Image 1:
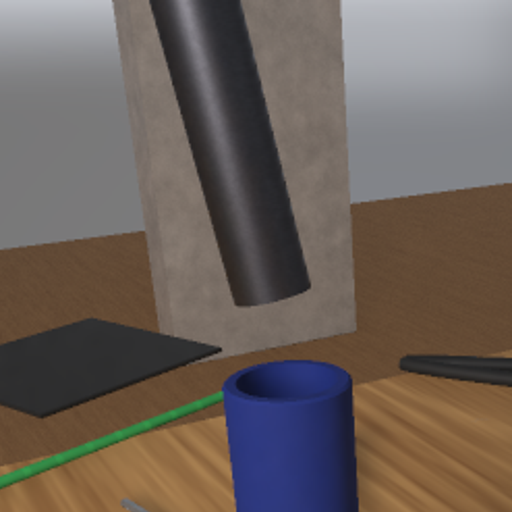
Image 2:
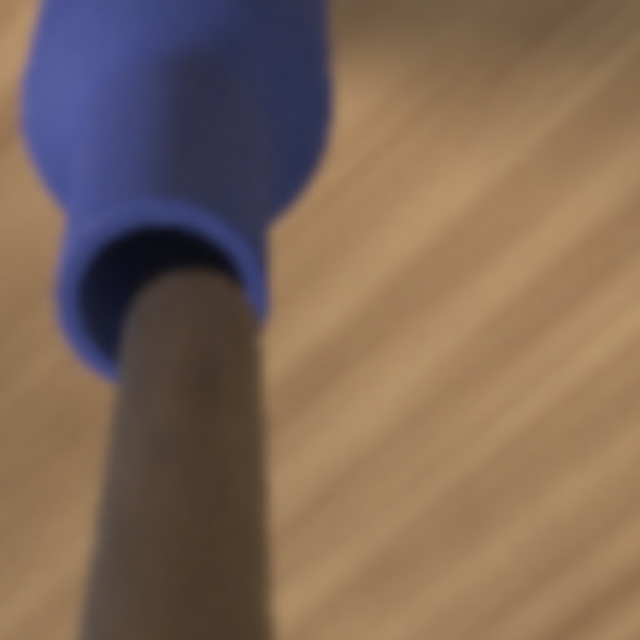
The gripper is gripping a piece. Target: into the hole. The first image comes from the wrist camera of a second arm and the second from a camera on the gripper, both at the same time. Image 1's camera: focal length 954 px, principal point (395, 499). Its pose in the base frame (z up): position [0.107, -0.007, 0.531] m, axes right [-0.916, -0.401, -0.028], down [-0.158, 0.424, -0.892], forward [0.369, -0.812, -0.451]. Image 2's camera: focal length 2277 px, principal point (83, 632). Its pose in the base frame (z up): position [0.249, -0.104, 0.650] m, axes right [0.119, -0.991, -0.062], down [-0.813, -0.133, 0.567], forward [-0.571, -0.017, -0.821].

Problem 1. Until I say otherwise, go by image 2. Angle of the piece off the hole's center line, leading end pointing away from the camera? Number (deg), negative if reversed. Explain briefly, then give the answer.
If it were straight, the piece would be seen about 27° from end-on
It's seen about 16° from end-on
Its rear end leans 27 - 16 = 11° toward the camera, so its leading end points away from the camera
=> 11

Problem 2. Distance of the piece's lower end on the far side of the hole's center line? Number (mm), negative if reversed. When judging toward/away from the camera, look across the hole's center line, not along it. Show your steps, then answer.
Image 2: leading end at (193, 339), hole at (161, 301)
Image 1: leading end at (272, 295), hole at (287, 379)
Let g be the gap along the axis, d the offset away from image 2's camera, and s the offset to the right in image 2
s ≈ 2.5 mm
In image 2 it looks 2.6 mm out along the axis: 0.44 g + 0.9 d - 0.01 s = 2.6
In image 1 it looks 10.9 mm out along the axis: 0.94 g - 0.15 d + 0.3 s = 10.9
Solving: g = 10.4 mm, d = -2.2 mm
=> -2.2

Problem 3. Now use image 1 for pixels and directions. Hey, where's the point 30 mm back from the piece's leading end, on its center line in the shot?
(206, 43)

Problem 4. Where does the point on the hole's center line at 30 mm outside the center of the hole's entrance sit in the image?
(266, 136)

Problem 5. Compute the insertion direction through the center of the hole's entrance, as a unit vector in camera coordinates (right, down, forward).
[0.03, 0.89, 0.45]

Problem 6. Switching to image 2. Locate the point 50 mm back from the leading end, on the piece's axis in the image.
(178, 601)

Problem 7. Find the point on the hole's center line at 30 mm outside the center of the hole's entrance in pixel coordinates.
(146, 500)

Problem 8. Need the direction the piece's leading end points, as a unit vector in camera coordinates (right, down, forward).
[0.06, -0.40, 0.91]

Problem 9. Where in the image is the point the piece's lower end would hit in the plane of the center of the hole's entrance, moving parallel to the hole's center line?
(196, 277)

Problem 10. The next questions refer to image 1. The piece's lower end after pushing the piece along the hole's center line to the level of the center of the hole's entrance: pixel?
(279, 372)

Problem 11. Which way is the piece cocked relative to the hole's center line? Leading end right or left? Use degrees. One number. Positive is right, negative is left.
10

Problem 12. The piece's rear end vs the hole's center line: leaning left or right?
Left
